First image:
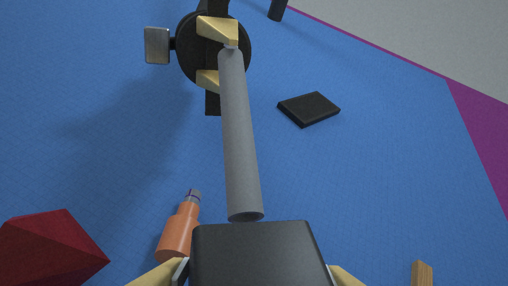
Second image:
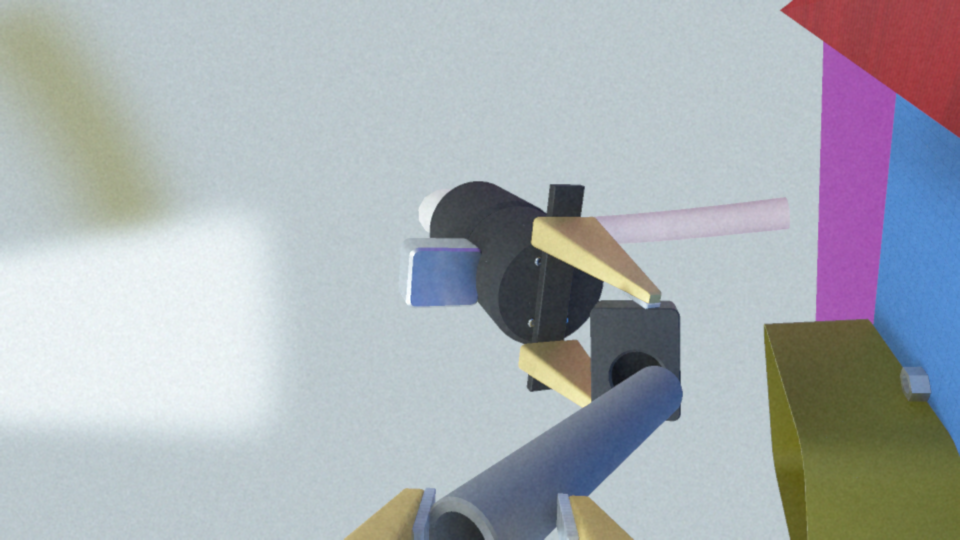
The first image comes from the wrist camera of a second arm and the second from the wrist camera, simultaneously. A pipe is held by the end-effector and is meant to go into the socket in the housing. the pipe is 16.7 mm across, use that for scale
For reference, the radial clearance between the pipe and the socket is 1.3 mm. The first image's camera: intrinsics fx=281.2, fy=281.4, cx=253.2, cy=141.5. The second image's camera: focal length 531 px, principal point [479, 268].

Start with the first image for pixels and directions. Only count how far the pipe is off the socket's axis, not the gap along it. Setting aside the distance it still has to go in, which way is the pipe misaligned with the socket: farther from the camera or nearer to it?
Farther
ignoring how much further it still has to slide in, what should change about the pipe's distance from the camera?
make it closer
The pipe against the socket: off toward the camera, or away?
away
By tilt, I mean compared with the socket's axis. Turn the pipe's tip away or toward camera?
toward
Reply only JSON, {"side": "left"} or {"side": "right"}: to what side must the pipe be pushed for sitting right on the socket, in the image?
{"side": "right"}
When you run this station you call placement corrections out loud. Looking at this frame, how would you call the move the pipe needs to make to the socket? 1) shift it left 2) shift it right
2
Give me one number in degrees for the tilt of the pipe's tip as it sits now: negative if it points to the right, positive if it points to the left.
+6°
